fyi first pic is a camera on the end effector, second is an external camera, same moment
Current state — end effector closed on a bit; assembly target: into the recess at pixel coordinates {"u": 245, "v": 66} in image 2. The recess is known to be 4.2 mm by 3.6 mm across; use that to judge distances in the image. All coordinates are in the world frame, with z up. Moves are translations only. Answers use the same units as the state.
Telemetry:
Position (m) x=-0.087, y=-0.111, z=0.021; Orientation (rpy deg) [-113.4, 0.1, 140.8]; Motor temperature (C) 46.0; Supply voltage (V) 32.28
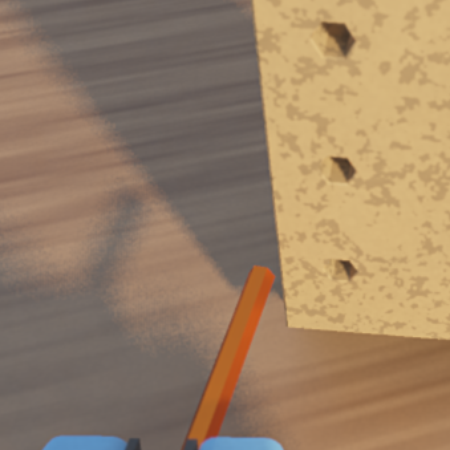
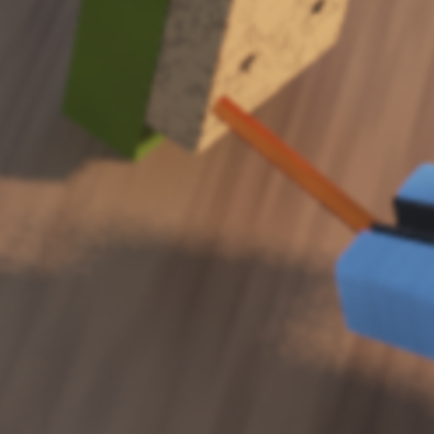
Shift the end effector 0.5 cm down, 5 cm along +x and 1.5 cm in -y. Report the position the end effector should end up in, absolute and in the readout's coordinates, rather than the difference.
x=-0.037, y=-0.126, z=0.016
